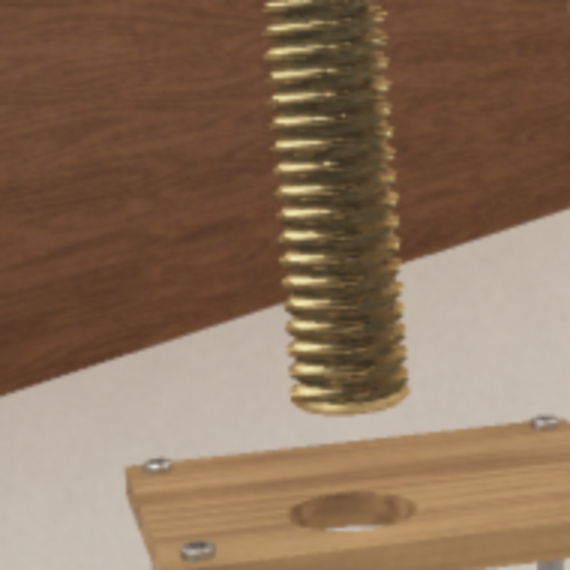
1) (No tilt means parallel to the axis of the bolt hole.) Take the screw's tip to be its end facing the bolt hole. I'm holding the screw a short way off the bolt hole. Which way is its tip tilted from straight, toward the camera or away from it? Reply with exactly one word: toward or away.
away
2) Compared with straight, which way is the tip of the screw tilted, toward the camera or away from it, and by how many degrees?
Away from the camera, 3°
